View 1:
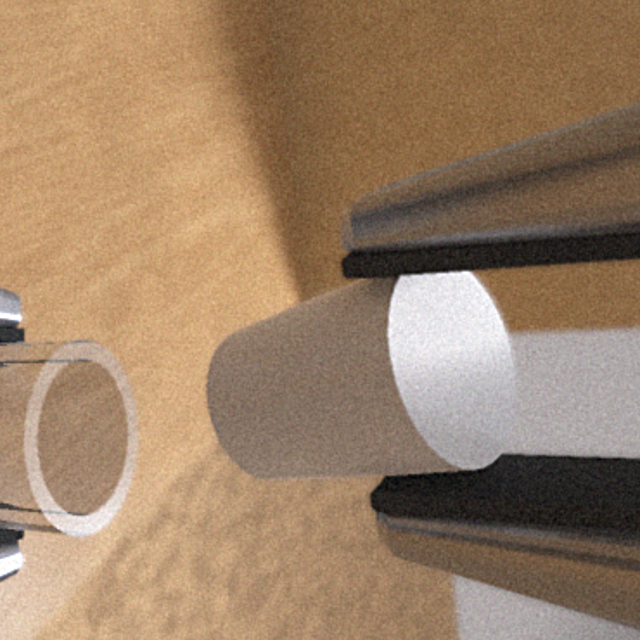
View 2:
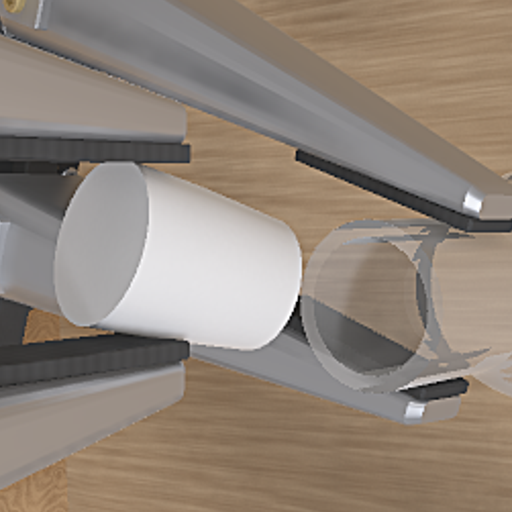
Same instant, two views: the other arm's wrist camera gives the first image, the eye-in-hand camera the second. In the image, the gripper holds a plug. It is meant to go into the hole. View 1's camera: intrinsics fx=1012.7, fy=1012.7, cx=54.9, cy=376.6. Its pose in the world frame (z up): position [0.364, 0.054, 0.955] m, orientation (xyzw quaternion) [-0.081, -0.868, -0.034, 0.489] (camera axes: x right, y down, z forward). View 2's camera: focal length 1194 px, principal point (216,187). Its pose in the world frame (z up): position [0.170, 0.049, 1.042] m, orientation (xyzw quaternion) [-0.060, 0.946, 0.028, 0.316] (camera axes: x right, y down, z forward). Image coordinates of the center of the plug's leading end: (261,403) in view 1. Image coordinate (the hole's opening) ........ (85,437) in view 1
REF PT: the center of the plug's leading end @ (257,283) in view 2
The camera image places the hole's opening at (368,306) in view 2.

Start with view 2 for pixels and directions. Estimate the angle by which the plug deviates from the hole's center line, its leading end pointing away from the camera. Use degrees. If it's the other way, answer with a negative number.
-10
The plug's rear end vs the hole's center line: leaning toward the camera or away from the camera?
away
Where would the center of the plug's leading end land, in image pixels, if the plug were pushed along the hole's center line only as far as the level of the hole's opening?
(370,273)
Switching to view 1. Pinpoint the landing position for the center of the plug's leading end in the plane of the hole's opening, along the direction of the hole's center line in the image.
(79,401)
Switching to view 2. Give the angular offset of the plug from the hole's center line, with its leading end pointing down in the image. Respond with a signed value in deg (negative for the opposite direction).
16
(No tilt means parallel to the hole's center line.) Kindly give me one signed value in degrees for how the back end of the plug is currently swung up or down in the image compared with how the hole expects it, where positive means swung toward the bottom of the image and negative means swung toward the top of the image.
-16°
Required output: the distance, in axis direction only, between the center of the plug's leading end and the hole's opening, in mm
25.2 mm
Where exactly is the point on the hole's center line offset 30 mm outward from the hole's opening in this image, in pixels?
(230,322)
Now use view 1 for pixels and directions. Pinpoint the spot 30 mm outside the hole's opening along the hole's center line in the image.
(306,444)
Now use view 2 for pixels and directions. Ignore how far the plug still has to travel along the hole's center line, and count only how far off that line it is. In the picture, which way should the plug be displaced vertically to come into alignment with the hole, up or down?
Down
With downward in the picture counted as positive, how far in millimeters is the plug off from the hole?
-4.7 mm
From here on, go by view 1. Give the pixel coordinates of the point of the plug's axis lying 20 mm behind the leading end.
(416,369)
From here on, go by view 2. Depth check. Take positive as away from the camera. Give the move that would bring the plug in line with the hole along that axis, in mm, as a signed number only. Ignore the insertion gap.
+0.9
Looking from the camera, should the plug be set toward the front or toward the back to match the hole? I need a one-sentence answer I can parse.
It should be set toward the back.
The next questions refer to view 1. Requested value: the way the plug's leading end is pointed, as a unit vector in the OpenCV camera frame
[-0.59, 0.18, 0.78]
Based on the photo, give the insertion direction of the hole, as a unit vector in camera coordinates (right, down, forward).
[-0.80, 0.01, 0.60]
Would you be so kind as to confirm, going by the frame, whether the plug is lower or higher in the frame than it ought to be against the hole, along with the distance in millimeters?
Higher, 4.5 mm
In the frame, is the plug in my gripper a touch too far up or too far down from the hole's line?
up
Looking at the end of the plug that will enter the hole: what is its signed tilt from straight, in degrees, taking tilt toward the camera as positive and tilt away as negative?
-16°
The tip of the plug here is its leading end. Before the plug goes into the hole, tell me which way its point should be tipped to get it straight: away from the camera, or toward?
Toward
